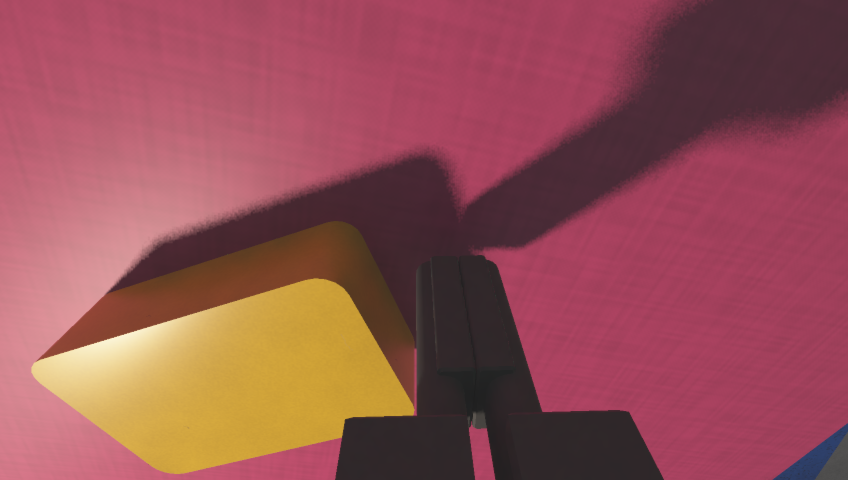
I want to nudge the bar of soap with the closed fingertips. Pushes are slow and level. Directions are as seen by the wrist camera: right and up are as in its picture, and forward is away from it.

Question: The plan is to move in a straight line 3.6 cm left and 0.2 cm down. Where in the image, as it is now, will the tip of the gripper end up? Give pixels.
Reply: (326, 290)

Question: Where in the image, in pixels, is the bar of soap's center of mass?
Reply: (250, 357)

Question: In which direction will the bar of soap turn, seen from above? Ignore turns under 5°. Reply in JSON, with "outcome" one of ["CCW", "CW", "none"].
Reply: {"outcome": "CCW"}

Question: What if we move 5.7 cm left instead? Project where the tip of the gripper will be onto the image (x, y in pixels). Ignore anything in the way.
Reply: (251, 283)
